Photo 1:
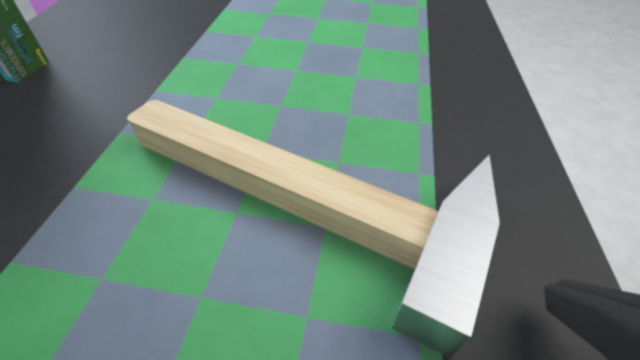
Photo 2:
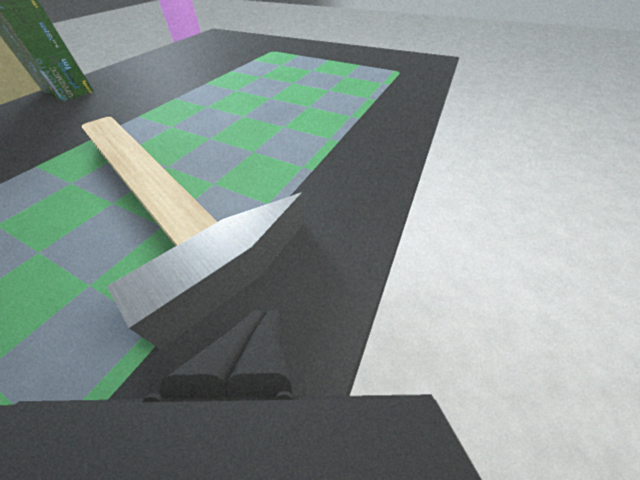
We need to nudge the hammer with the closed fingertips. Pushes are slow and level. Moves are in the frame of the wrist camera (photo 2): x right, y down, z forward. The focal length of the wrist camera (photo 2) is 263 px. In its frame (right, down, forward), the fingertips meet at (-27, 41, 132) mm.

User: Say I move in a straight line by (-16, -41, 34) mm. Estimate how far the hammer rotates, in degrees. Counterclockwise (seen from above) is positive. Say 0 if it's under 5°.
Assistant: 18

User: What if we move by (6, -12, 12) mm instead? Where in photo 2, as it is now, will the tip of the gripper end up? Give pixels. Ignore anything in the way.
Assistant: (283, 292)

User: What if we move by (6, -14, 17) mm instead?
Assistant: (283, 287)

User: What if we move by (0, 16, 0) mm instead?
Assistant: (267, 354)

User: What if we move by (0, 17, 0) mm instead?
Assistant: (267, 356)

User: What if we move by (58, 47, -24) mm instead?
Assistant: (396, 456)
